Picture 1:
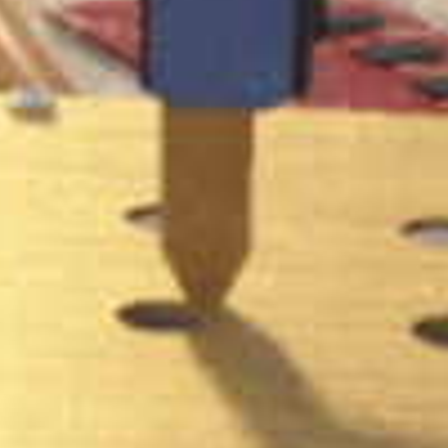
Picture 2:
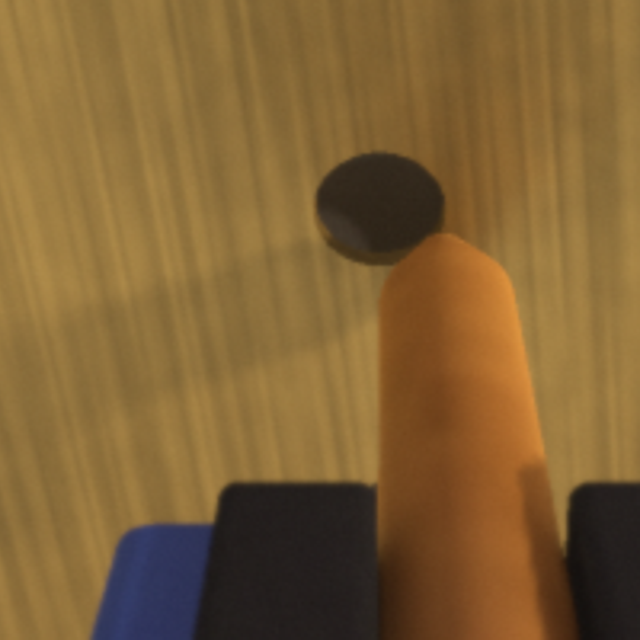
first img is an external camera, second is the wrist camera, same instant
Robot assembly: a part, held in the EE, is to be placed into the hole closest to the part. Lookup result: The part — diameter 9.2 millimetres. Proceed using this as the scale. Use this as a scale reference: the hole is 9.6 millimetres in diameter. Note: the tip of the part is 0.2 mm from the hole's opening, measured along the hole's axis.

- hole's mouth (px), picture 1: [163, 316]
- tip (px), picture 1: [205, 301]
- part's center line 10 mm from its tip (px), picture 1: [206, 205]
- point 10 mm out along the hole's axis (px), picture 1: [168, 220]
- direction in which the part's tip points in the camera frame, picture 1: [0.02, 0.91, 0.40]
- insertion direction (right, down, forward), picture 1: [-0.03, 0.91, 0.41]
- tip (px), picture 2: [442, 254]
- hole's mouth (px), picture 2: [379, 210]
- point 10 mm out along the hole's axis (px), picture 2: [379, 307]
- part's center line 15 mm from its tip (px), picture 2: [456, 410]
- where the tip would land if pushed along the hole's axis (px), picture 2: [442, 252]
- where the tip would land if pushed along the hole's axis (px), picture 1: [205, 303]
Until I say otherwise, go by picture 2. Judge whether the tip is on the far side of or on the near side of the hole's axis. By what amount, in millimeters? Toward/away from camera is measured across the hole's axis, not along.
3.8 mm to the far side
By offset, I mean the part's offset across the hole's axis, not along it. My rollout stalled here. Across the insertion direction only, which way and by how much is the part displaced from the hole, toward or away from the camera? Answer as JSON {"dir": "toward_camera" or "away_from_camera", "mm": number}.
{"dir": "away_from_camera", "mm": 3.8}
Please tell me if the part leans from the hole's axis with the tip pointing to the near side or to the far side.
far side
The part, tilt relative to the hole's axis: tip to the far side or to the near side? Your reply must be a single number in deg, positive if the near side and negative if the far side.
-3
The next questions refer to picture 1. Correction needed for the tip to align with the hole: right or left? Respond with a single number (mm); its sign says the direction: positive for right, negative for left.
-4.0
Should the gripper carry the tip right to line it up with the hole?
no
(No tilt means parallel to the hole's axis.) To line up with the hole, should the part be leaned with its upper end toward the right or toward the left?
Its upper end should be leaned toward the right.
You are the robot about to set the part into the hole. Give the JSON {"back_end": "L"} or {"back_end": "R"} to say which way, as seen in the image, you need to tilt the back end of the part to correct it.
{"back_end": "R"}
